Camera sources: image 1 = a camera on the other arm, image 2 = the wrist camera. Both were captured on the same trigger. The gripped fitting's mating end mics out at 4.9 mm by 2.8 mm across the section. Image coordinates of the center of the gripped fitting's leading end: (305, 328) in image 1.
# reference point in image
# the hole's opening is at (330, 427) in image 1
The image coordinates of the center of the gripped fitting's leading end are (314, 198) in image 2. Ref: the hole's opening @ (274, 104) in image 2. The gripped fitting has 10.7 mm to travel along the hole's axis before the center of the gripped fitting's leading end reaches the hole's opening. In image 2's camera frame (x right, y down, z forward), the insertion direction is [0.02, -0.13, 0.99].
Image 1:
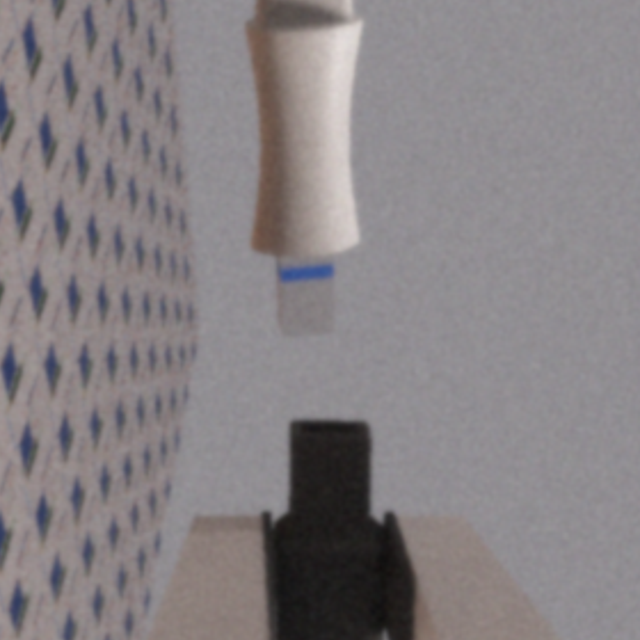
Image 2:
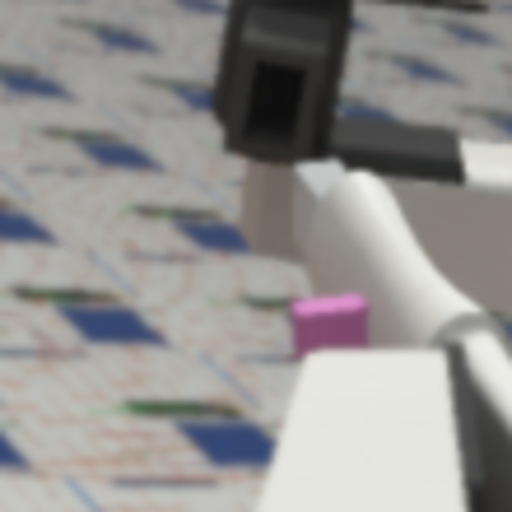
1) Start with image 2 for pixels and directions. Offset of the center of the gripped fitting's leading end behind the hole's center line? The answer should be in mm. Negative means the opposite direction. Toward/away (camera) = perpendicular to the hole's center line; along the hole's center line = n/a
2.7
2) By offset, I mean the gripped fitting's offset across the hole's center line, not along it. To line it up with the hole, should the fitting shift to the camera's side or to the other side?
the camera's side
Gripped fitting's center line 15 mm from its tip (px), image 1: (304, 182)
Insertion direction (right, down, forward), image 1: [0.00, 0.99, 0.15]
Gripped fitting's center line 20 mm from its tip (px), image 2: (410, 326)
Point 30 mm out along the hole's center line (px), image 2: (249, 247)
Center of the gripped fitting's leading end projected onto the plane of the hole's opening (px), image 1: (304, 438)
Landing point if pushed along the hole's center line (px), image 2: (319, 151)
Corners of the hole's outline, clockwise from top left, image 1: (301, 421), (357, 422), (359, 433), (301, 432)
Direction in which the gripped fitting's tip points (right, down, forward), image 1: [0.03, 0.90, 0.43]
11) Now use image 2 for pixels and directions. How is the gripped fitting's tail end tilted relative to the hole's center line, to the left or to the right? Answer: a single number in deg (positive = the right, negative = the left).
17
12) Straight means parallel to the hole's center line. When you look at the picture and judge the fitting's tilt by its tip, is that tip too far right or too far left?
The tip is too far left.
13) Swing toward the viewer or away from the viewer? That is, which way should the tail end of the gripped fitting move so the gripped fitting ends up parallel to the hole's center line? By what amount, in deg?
2° toward
